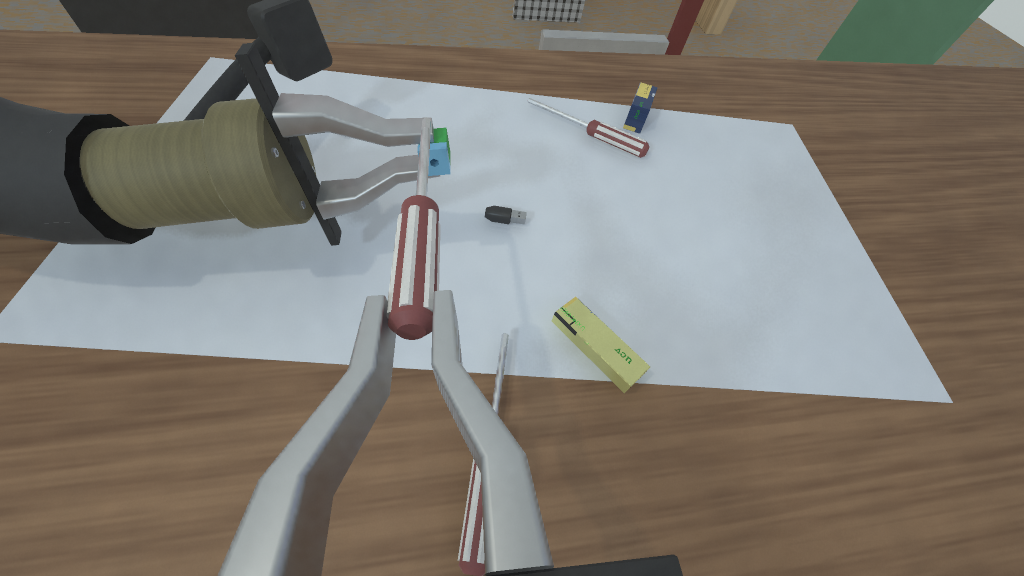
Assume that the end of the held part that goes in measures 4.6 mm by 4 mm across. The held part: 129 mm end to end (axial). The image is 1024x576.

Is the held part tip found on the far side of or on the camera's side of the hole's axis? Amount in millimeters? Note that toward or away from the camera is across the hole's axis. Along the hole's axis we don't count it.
26.1 mm to the camera's side
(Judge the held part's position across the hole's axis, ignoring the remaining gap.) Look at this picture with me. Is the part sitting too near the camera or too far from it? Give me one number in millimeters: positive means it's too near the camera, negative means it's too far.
+26.1 mm
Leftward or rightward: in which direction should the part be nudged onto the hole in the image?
Rightward
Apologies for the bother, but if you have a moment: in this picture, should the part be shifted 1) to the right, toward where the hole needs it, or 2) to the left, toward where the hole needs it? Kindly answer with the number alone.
1
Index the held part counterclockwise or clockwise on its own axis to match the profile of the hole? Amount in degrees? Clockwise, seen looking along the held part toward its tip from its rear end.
Can't tell exactly from this view: probably between 20° clockwise and 13° counterclockwise. A closer look or another angle would help.
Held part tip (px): (426,121)
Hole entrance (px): (434,162)
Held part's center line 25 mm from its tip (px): (424,148)
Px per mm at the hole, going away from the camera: 1.5
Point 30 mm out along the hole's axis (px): (432,196)
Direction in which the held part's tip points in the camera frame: [-0.09, -0.76, 0.64]
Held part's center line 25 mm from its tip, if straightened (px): (424,148)
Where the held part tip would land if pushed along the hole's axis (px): (426,117)
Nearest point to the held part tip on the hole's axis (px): (434,166)
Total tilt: 0°
